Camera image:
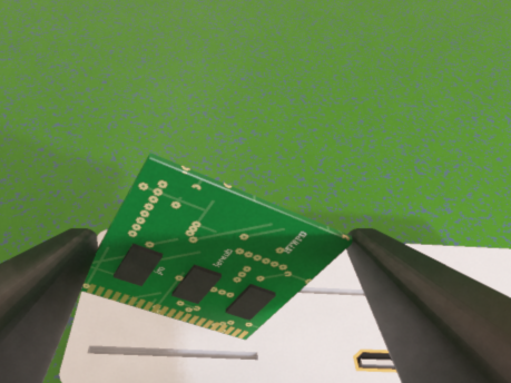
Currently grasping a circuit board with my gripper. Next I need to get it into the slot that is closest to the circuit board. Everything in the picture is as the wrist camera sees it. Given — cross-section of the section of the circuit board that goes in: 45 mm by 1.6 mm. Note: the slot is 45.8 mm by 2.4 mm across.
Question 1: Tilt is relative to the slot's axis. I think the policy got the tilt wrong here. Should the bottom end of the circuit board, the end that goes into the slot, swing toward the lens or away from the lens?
toward
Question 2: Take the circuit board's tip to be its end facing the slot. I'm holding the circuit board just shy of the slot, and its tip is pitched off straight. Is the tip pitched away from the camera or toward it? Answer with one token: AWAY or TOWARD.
AWAY
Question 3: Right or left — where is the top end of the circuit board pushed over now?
It is pushed over to the right.
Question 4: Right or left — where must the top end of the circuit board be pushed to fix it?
It must be pushed to the left.
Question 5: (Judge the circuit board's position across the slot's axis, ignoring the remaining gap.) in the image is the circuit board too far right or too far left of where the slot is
too far left
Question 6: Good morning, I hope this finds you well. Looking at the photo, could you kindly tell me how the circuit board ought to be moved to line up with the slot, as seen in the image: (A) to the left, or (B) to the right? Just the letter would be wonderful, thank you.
B
